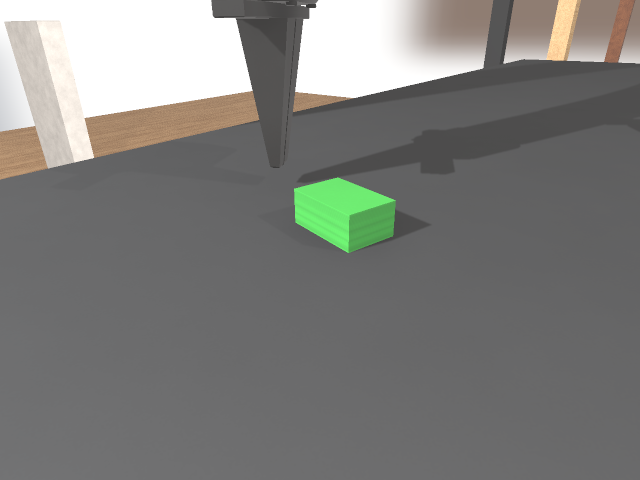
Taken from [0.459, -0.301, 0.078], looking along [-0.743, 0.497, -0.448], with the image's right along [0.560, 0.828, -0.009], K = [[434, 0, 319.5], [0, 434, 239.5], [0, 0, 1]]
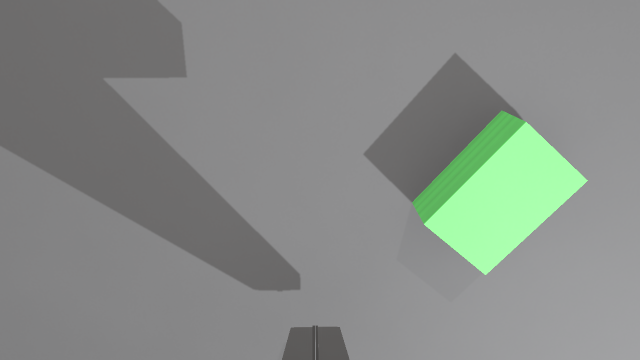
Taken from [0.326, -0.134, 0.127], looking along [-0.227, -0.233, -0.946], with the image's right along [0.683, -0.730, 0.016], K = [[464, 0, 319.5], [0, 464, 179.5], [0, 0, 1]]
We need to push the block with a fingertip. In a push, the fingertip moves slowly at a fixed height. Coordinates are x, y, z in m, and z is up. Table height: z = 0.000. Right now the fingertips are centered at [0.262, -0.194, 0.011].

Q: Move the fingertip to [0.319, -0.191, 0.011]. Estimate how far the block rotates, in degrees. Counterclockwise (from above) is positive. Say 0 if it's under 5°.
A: -20
